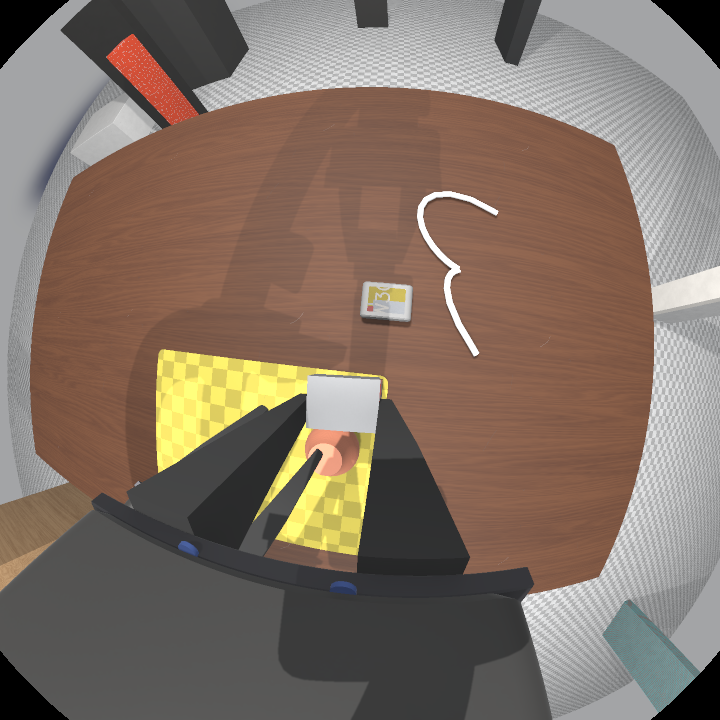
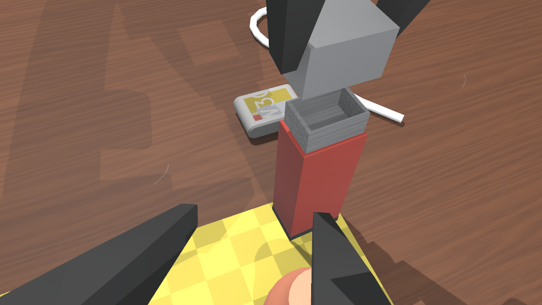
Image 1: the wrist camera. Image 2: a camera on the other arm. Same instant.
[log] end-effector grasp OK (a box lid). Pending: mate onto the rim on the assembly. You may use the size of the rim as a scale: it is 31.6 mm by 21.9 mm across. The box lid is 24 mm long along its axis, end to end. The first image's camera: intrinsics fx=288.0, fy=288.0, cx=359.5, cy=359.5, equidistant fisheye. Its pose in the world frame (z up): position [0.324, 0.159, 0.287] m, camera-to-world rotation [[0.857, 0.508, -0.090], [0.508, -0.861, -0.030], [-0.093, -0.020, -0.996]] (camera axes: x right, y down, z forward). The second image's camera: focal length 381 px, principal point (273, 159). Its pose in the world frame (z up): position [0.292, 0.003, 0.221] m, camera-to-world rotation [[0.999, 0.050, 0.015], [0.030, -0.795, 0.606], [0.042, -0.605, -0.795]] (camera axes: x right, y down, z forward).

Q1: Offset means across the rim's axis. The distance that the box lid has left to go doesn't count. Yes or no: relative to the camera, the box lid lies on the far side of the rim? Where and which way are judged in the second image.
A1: Yes
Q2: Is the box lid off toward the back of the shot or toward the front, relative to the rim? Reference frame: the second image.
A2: Toward the back
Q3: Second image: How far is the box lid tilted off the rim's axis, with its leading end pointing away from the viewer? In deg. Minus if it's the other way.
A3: -0.6
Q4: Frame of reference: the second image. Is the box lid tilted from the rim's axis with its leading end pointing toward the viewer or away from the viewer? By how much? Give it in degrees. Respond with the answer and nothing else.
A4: toward, 0.6°
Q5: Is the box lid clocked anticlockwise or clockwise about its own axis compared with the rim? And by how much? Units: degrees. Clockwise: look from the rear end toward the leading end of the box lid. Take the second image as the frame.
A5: 0.0°
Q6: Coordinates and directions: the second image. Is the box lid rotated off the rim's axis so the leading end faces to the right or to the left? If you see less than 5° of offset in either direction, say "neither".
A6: neither
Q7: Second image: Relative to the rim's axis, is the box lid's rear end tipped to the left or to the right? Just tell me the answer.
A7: right
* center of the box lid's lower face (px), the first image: (347, 398)
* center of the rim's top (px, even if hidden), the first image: (352, 403)
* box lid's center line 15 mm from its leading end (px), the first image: (344, 402)
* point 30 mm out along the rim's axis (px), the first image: (346, 410)
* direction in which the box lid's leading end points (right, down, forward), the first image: [0.06, 0.01, 1.00]
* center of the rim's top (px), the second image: (327, 106)
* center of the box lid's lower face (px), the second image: (325, 67)
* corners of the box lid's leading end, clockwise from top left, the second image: (270, 57), (344, 39), (380, 77), (301, 100)
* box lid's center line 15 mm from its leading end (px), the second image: (332, 36)
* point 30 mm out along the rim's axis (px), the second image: (339, 51)
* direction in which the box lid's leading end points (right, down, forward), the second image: [-0.08, 0.61, 0.79]
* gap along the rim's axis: 19 mm
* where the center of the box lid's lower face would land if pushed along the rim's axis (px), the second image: (318, 100)
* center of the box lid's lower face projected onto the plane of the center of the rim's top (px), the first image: (350, 395)
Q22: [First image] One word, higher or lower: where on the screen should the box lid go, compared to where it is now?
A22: lower
